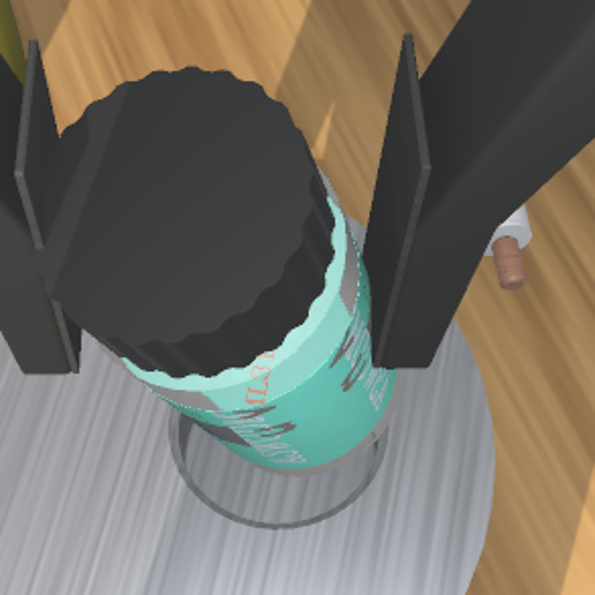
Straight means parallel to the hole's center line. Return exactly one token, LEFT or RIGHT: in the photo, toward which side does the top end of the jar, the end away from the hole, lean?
LEFT
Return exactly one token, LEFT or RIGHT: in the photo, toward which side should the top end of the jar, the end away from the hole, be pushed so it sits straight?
RIGHT
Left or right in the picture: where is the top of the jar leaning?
Left
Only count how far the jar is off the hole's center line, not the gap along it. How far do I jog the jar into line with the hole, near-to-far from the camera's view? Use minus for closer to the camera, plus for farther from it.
+2.9 mm
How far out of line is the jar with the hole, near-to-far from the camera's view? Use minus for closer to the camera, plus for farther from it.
-2.9 mm
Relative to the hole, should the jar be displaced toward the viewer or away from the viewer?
Away from the viewer
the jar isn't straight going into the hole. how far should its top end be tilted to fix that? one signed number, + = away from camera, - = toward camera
+9°
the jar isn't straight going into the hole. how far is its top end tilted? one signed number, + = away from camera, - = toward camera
-9°
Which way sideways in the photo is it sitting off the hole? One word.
right
